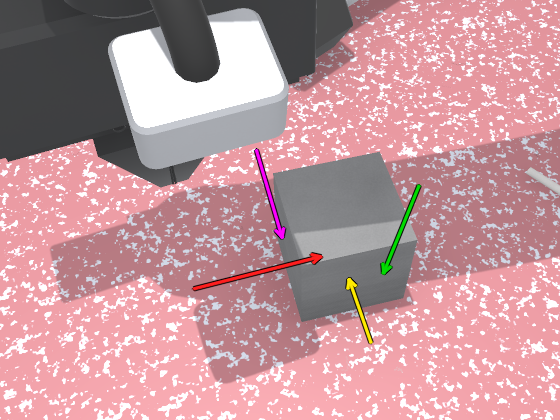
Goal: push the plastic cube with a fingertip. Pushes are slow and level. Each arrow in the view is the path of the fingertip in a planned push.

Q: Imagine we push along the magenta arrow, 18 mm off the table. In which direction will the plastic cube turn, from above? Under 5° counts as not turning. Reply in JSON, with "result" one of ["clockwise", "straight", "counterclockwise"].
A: {"result": "counterclockwise"}
